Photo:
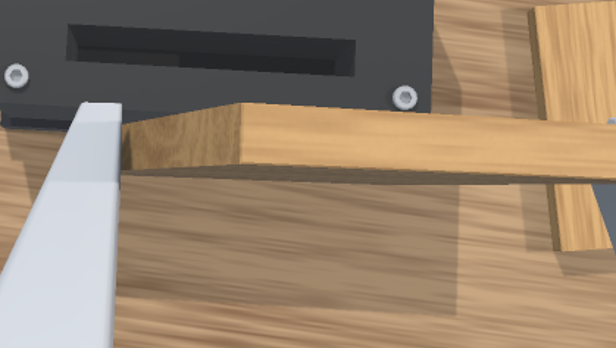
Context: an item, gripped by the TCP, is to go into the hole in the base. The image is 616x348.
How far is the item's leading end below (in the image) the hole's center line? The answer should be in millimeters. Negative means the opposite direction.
24.7
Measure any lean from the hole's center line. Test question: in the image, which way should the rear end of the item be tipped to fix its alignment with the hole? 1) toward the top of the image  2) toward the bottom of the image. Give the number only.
1
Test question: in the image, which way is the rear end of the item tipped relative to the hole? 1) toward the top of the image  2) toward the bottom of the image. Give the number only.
2
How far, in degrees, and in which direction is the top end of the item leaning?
18° to the right
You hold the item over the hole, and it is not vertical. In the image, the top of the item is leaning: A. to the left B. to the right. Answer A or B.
B
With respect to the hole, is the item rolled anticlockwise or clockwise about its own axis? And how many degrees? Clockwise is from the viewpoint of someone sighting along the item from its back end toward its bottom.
anticlockwise, 2°
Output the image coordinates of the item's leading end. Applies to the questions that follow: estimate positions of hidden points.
(235, 161)
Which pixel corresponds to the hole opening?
(210, 50)
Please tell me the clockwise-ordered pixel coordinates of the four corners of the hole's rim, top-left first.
(67, 23), (355, 39), (354, 77), (65, 60)
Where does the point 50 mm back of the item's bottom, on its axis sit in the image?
(383, 152)
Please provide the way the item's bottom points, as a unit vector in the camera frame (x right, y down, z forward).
[-0.31, 0.09, 0.95]
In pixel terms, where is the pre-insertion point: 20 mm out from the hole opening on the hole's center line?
(215, 34)
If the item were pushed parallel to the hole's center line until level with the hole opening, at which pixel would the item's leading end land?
(223, 172)
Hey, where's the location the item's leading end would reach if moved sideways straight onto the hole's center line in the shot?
(220, 14)
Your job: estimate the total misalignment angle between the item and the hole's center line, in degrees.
18°
